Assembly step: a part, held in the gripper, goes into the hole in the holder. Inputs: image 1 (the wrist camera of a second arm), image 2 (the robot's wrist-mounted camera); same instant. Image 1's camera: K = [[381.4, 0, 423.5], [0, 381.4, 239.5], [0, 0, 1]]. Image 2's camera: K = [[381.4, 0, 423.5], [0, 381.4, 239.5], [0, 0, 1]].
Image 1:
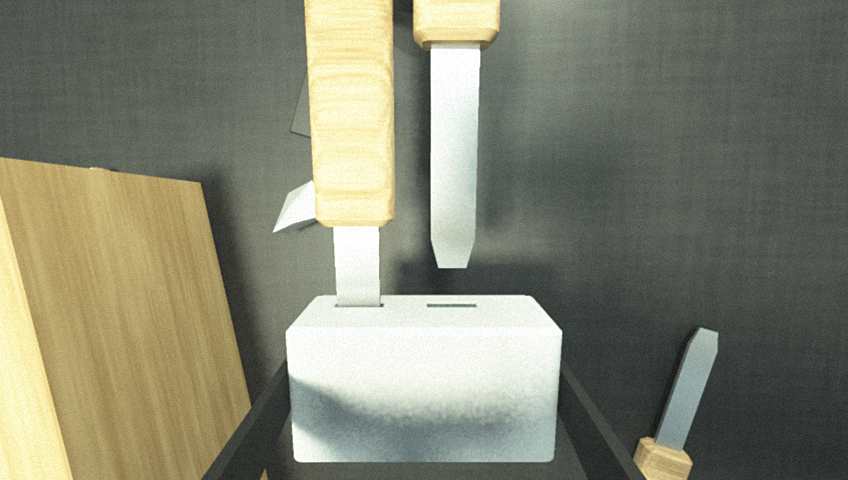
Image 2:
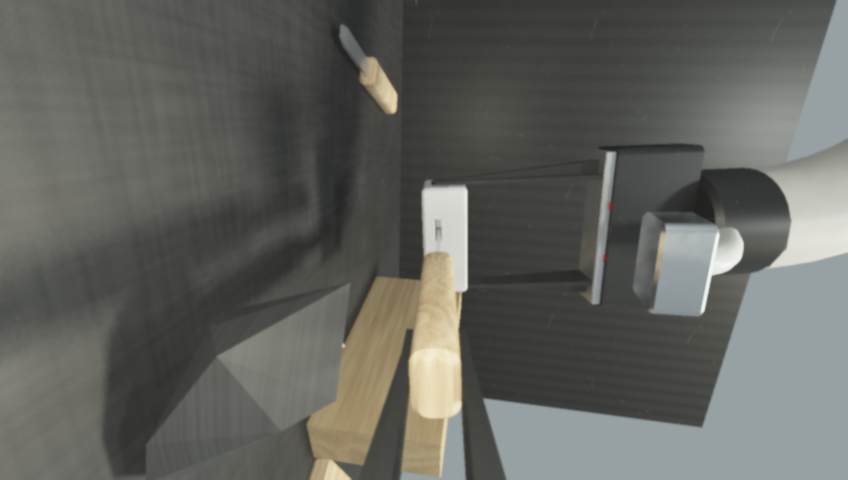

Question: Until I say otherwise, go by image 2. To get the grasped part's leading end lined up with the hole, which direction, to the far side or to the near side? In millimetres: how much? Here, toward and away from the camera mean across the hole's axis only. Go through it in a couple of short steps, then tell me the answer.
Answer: Image 2: tip at (439, 235), hole at (438, 230)
Image 1: tip at (452, 267), hole at (451, 304)
Let g be the gap along the axis, d the offset away from image 2's camera, and s the offset to the right in image 2
s ≈ 0.7 mm
In image 2 it looks 2.9 mm out along the axis: 0.27 g + 0.96 d - 0.01 s = 2.9
In image 1 it looks 9.9 mm out along the axis: 0.94 g - 0.01 d - 0.34 s = 9.9
Solving: g = 10.8 mm, d = 0.0 mm
Answer: 0.0 mm

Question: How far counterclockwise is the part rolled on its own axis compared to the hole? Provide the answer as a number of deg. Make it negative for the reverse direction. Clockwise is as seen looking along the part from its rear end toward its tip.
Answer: 0

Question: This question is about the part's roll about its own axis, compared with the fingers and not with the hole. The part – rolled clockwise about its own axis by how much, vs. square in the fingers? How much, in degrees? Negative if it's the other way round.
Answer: -3

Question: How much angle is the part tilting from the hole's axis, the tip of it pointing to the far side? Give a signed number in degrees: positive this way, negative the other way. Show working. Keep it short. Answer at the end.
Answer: If it were straight, the part would be seen about 17° from end-on
It's seen about 17° from end-on
Its rear end leans 17 - 17 = 0°
Answer: 0
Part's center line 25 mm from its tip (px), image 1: (453, 173)
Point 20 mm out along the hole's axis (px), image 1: (452, 233)
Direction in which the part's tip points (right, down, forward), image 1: [0.00, 0.98, 0.18]
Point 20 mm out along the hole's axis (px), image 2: (437, 240)
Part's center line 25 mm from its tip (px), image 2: (438, 249)
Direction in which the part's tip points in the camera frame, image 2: [0.05, -0.30, 0.95]
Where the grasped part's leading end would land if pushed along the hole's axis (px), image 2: (439, 230)
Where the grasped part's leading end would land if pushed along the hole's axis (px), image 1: (451, 305)

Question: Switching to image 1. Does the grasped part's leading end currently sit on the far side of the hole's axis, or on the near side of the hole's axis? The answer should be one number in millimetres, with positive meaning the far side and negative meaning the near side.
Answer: -0.7
